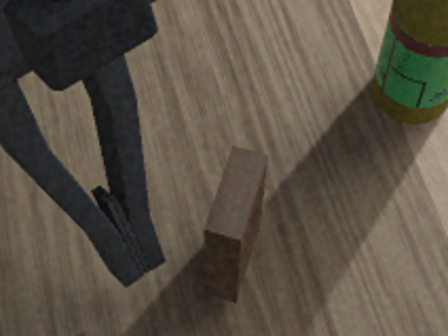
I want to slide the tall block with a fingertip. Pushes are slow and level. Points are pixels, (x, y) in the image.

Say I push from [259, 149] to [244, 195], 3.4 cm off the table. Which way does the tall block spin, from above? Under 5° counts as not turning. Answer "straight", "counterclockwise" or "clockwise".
straight
